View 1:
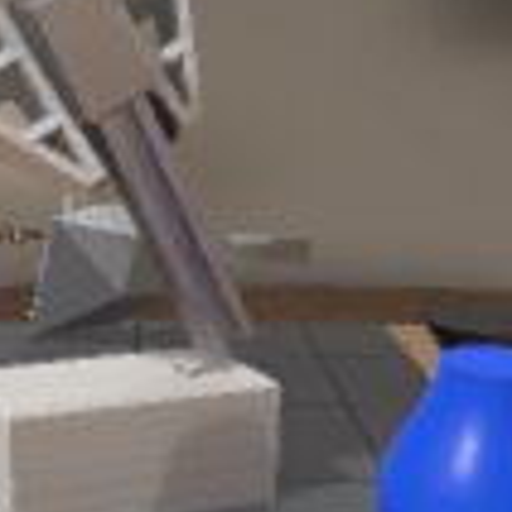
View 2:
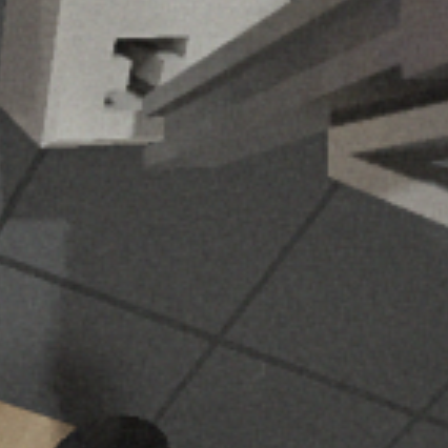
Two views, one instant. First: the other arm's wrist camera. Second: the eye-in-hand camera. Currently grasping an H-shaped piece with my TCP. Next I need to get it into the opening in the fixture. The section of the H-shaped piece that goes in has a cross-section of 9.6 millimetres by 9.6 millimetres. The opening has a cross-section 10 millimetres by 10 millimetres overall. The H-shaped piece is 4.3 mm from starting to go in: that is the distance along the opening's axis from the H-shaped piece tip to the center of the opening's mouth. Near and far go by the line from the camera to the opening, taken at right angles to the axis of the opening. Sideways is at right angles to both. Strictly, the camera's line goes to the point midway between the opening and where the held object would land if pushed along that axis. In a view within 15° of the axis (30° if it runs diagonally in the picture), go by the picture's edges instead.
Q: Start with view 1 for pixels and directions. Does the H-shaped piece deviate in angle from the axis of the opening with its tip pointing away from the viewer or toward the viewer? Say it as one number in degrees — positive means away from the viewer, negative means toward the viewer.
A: 20
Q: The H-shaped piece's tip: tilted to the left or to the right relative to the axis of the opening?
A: right
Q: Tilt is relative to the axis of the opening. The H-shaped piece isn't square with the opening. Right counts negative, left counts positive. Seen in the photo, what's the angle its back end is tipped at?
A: 22°
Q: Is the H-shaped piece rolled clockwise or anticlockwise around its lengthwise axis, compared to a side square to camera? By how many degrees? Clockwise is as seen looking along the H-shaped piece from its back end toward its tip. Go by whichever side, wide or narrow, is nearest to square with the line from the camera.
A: Can't tell exactly from this view: probably between 6° clockwise and 41° anticlockwise. A closer look or another angle would help.
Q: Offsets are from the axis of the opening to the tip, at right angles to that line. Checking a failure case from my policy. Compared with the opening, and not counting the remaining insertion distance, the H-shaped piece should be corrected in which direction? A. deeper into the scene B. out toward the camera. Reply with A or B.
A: B
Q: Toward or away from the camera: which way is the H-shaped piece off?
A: Away from the camera
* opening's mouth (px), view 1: (202,369)
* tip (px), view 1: (224,341)
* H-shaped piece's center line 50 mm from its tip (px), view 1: (120,124)
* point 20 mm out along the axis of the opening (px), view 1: (203,268)
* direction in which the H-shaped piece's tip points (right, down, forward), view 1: [0.44, 0.72, 0.54]
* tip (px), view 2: (178,132)
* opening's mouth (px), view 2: (144,75)
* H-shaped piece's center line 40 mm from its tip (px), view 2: (363,44)
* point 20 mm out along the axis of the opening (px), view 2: (221,118)
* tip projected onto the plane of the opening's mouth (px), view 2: (163,123)
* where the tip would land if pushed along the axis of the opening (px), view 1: (224,361)
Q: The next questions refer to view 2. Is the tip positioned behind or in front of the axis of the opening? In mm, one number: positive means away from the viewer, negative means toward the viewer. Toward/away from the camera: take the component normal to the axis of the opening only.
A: 6.9
